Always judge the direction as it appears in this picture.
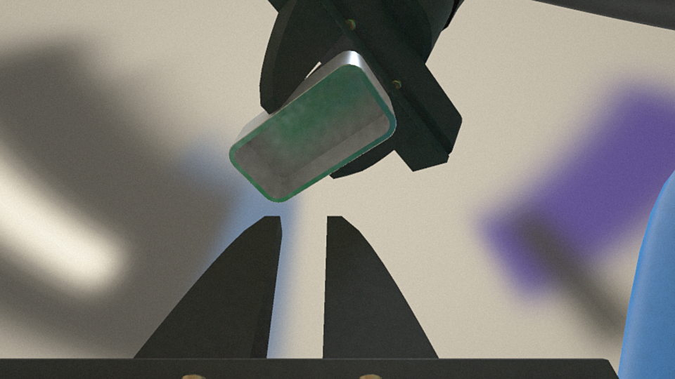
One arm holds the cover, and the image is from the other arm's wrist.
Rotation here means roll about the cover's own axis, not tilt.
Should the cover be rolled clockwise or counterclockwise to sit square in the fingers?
Counterclockwise

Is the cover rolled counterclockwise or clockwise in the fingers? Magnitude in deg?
Clockwise, 4.2°
